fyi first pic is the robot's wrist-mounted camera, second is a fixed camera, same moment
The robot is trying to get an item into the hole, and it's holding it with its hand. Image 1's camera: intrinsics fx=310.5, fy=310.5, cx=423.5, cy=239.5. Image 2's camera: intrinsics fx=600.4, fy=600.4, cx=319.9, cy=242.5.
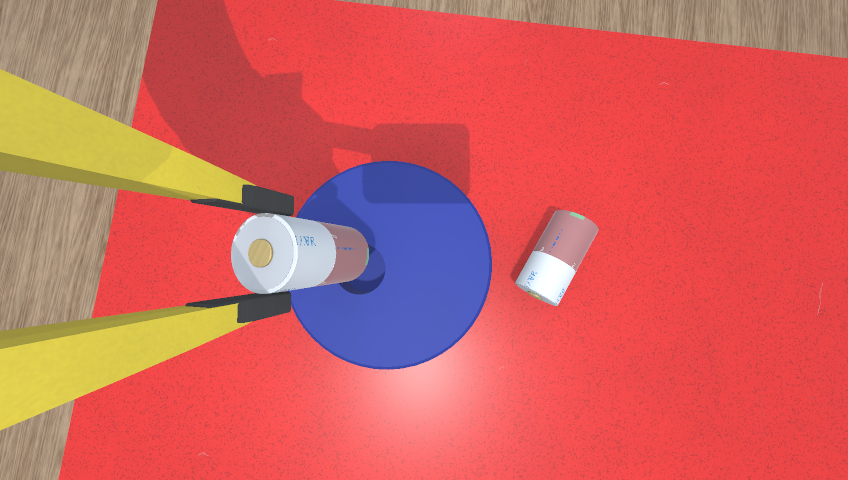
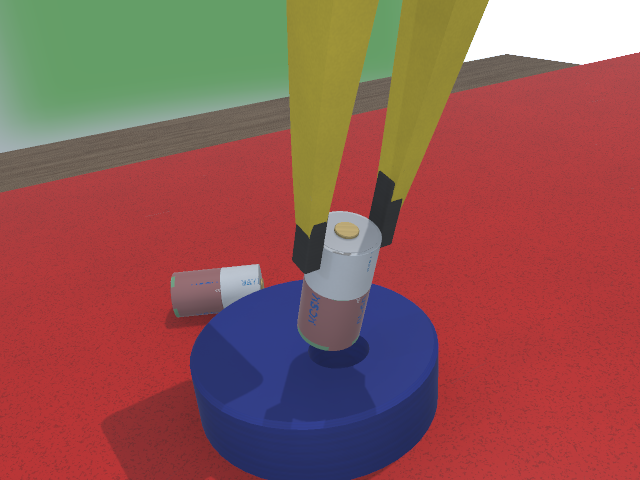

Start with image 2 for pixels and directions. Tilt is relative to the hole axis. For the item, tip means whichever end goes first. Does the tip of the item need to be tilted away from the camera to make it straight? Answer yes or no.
no
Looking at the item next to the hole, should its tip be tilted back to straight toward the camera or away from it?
Its tip should be tilted back toward the camera.
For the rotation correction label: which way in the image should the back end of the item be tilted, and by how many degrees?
Left, 11°
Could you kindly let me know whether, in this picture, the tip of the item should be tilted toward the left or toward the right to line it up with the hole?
The tip should be tilted toward the right.
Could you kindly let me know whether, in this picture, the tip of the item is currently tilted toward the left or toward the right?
The tip is tilted toward the left.
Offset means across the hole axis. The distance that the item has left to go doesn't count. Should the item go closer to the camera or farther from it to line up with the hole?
Farther
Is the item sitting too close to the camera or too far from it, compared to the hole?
Too close
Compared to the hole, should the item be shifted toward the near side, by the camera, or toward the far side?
Toward the far side, 7.3 mm.
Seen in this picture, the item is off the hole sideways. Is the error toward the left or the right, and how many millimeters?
Toward the left, 3.5 mm
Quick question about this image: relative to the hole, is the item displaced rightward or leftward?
It's displaced leftward.
